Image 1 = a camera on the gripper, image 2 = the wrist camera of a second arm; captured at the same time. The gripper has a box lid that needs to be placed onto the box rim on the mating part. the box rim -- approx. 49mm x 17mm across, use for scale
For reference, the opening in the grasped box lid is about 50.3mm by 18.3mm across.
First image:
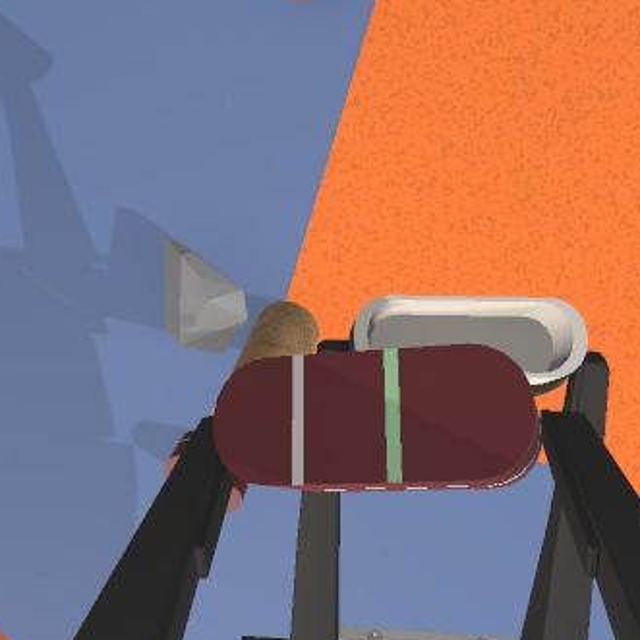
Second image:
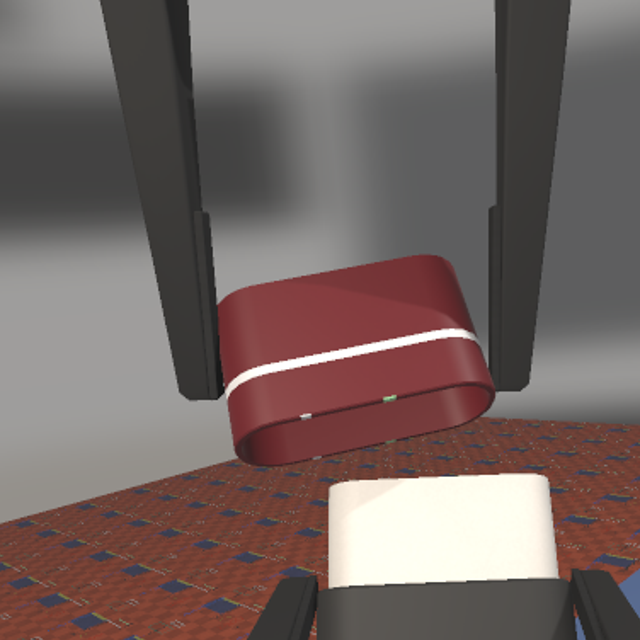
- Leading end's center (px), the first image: [403, 434]
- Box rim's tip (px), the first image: [469, 335]
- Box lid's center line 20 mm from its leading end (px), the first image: [381, 423]
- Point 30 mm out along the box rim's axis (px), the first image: [486, 314]
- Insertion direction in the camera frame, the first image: [0.06, 0.22, 0.97]
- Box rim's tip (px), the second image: [438, 486]
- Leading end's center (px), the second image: [368, 426]
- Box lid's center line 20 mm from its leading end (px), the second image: [348, 343]
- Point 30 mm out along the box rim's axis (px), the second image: [432, 364]
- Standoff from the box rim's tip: 7.7 mm
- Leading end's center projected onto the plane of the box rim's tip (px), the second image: [369, 463]
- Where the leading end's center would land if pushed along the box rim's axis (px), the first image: [403, 434]
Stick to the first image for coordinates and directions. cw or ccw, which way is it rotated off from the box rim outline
ccw
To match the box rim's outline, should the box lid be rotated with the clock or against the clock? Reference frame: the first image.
with
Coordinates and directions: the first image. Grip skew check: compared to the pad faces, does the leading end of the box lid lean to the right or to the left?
Right
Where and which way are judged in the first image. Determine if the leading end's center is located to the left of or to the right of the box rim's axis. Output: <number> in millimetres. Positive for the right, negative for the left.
-14.4
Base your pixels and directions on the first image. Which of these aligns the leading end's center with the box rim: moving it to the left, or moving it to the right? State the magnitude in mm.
14.4 mm right
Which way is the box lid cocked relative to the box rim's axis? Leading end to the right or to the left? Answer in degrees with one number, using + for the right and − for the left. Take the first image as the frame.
12
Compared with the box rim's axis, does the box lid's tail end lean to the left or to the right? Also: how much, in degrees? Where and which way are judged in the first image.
12 degrees left
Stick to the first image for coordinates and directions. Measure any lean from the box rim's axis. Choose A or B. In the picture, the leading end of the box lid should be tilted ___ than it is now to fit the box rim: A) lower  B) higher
B
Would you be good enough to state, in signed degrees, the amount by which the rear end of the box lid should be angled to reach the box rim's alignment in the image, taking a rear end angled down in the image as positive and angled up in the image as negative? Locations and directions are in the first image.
+6°
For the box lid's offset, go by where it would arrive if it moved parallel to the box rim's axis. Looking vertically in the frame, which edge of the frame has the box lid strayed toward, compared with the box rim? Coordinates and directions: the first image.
The bottom edge
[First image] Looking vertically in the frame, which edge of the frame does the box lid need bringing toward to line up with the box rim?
The top edge
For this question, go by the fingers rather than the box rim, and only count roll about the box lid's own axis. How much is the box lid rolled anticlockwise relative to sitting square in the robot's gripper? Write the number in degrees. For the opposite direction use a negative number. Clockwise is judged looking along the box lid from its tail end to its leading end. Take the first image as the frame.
0
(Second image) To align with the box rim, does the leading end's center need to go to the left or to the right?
Right
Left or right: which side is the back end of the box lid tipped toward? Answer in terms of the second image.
Left
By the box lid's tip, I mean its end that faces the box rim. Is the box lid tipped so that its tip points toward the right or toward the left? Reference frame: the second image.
Its tip points toward the right.
